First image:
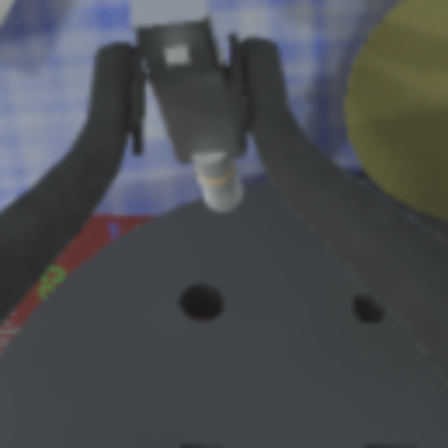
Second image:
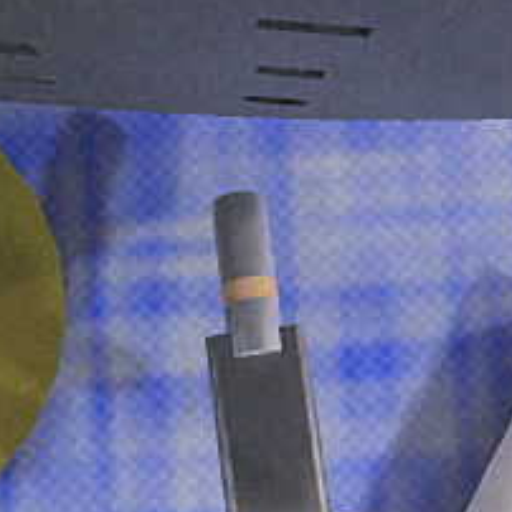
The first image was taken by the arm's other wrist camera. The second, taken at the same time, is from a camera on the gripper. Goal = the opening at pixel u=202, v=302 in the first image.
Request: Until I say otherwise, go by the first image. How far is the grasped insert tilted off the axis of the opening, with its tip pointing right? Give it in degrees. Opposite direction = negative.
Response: 9
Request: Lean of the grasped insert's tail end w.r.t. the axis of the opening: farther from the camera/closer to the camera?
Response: closer
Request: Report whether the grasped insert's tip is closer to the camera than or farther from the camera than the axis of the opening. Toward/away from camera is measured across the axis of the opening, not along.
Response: farther
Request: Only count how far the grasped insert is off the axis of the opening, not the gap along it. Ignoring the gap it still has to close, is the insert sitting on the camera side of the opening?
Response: No
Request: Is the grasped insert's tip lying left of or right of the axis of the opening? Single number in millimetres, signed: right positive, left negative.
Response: 2
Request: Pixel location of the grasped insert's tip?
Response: (223, 193)
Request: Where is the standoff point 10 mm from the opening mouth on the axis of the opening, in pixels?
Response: (205, 259)
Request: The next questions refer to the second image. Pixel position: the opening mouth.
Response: (274, 100)
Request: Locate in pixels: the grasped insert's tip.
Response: (237, 202)
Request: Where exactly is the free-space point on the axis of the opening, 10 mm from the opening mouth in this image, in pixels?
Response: (268, 186)
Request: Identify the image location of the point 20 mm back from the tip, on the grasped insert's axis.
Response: (257, 356)
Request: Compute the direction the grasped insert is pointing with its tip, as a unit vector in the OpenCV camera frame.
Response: [-0.15, -0.88, 0.44]
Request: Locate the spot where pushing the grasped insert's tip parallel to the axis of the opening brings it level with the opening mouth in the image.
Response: (244, 108)
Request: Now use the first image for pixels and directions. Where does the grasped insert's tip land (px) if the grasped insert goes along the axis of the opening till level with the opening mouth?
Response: (219, 242)
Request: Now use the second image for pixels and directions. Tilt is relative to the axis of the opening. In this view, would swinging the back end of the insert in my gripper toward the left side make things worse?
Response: No
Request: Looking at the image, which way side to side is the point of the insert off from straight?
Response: Left
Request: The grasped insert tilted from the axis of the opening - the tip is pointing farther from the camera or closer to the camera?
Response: farther
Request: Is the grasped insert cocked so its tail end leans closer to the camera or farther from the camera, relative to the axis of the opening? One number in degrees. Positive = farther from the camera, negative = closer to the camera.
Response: -23
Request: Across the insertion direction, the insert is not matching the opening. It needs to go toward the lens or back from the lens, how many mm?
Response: Toward the lens, 13 mm.
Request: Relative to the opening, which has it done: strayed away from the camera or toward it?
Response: away
